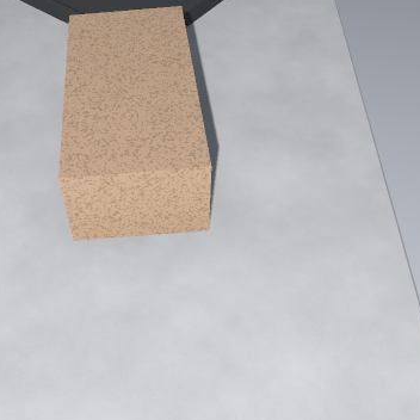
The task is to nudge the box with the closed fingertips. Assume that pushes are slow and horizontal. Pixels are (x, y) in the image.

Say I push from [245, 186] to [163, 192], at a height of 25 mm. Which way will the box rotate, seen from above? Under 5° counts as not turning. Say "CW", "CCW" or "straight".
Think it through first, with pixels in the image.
In the image, it goes mostly left.
The center of mass is at [132, 112]. Projected to the push's height, it's at [133, 119].
The push's line passes below the center of mass.
Pushing left, below the center of mass, turns it clockwise.
Answer: CW
